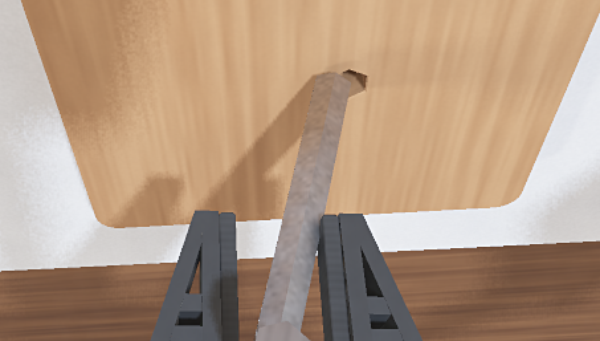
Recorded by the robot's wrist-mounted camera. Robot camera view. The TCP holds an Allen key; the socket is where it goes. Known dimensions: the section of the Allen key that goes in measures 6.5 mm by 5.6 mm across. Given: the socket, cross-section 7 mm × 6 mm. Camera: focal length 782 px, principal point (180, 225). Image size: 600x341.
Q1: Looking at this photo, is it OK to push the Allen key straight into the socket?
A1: No. Swing the Allen key's tail end 15 degrees to the right, pivoting on its tip. Turn it 8 degrees anticlockwise, as seen from its tail end. Move the Allen key 2 mm to the right and 3 mm further from the camera. Then slide it straight in.
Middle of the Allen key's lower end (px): (332, 84)
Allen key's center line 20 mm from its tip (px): (310, 181)
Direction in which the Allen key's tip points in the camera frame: [0.26, -0.82, 0.51]
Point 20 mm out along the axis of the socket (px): (362, 181)
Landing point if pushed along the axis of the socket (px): (331, 76)
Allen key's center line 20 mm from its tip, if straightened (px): (346, 182)
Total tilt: 15 degrees
